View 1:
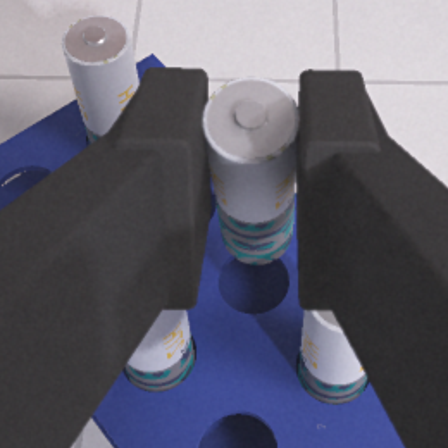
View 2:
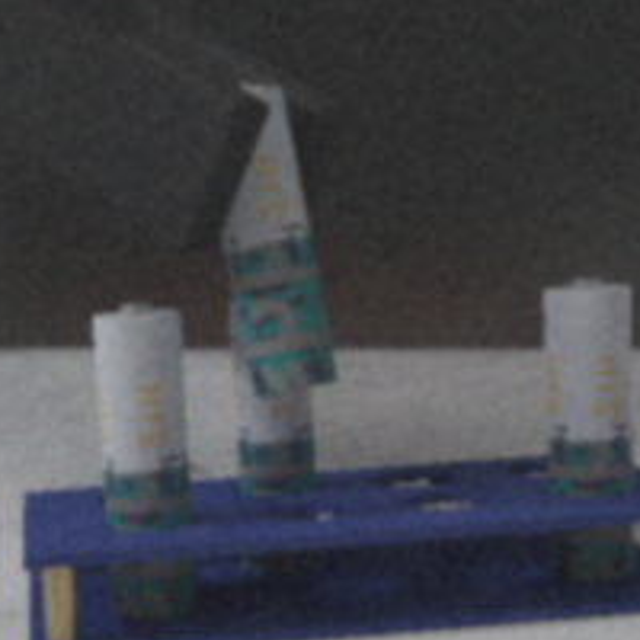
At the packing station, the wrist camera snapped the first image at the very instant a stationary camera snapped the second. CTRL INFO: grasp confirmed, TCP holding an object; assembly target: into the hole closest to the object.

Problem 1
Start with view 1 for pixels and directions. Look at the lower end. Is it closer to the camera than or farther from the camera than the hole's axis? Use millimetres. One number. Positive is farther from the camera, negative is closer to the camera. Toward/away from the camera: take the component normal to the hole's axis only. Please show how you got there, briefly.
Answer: View 1: lower end at (257, 230), hole at (253, 280)
View 2: lower end at (296, 390), hole at (300, 511)
Let g be the gap along the axis, d the offset away from view 1's camera, and s the offset to the right in view 1
s ≈ 0.9 mm
In view 1 it looks 9.8 mm out along the axis: 0.44 g + 0.9 d = 9.8
In view 2 it looks 20.1 mm out along the axis: 0.98 g - 0.09 d - 0.15 s = 20.1
Solving: g = 20.7 mm, d = 0.8 mm
Final answer: 0.8
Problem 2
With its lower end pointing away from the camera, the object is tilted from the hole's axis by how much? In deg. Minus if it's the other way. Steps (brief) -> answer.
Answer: If it were straight, the object would be seen about 29° from end-on
It's seen about 19° from end-on
Its top leans 29 - 19 = 10° closer to the camera, so its lower end points farther from the camera
Final answer: 10
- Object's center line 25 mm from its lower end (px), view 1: (254, 183)
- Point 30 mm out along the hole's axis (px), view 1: (252, 210)
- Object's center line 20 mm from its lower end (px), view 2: (273, 273)
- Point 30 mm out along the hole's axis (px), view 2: (291, 334)
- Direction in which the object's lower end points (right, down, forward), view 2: [0.19, 0.98, 0.03]
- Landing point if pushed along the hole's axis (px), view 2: (302, 512)
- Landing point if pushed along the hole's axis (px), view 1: (257, 277)
